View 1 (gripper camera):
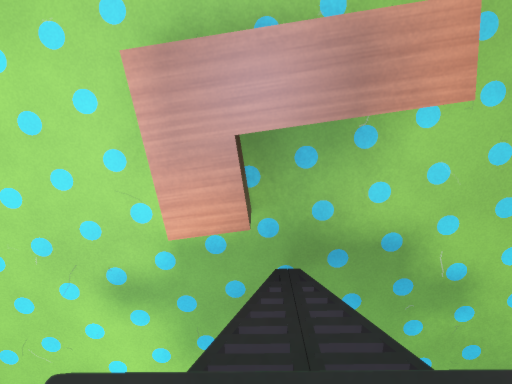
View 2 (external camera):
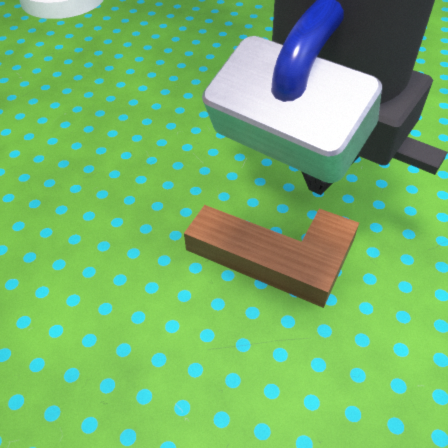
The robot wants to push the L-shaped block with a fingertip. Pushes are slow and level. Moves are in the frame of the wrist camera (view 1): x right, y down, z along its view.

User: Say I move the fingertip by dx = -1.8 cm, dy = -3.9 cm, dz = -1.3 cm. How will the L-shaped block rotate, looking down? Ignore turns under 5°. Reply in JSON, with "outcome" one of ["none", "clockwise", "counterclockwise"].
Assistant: {"outcome": "clockwise"}

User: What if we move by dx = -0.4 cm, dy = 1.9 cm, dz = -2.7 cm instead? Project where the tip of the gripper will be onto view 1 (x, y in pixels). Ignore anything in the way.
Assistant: (284, 363)
